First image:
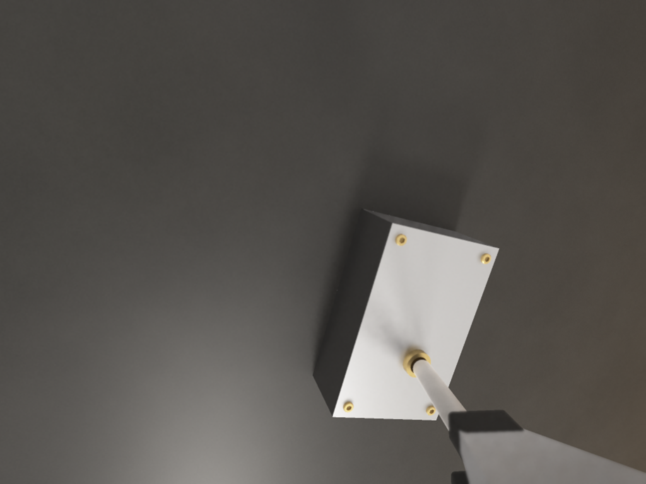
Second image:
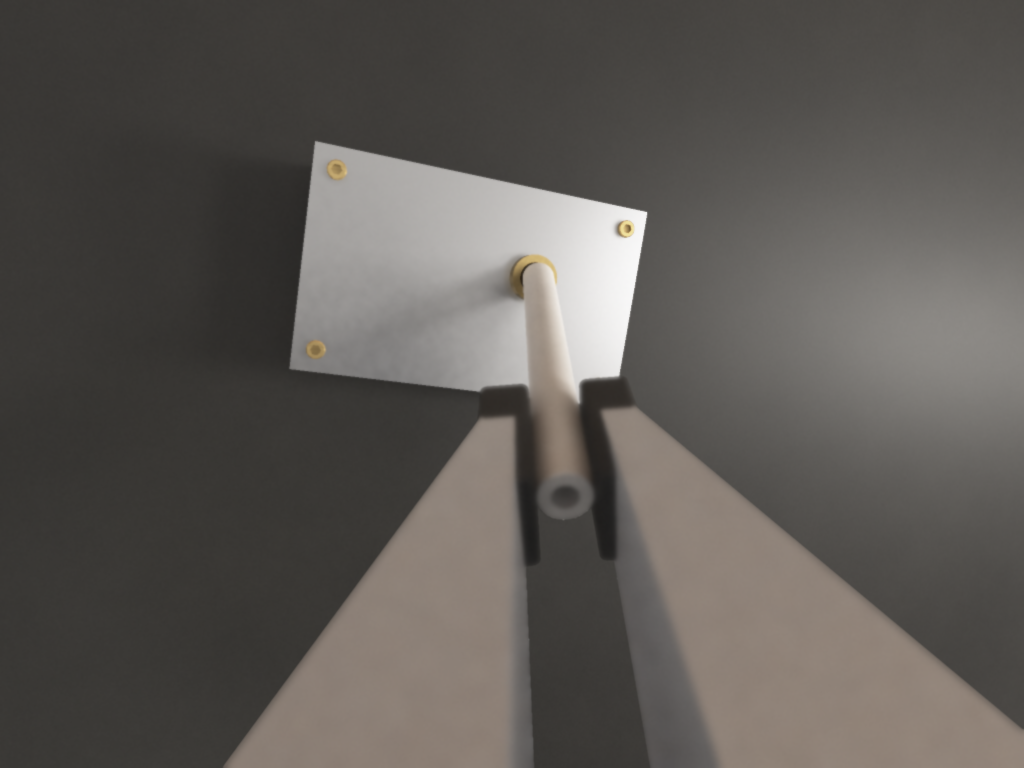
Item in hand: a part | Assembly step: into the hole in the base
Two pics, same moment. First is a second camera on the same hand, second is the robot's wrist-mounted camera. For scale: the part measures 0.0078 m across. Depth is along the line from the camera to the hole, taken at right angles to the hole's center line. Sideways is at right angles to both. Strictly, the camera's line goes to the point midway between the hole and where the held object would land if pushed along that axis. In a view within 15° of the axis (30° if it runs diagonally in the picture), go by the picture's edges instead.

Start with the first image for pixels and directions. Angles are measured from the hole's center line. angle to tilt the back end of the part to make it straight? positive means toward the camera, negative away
-24.2°

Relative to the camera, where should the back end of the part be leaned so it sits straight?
Away from the camera

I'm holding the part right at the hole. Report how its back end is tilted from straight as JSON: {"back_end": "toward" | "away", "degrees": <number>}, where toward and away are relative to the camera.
{"back_end": "toward", "degrees": 24.2}

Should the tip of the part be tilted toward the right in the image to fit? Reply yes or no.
no

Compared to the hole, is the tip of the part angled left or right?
Right.
